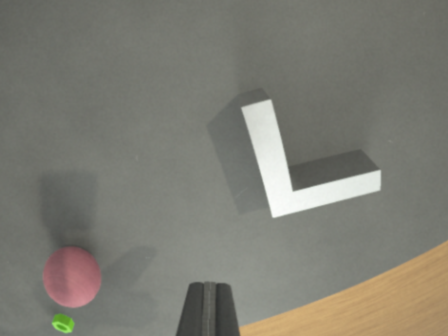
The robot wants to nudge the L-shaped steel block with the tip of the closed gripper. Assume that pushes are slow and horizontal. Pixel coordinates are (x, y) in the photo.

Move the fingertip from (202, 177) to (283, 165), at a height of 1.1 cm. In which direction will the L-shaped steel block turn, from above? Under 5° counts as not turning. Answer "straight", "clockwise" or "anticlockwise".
straight
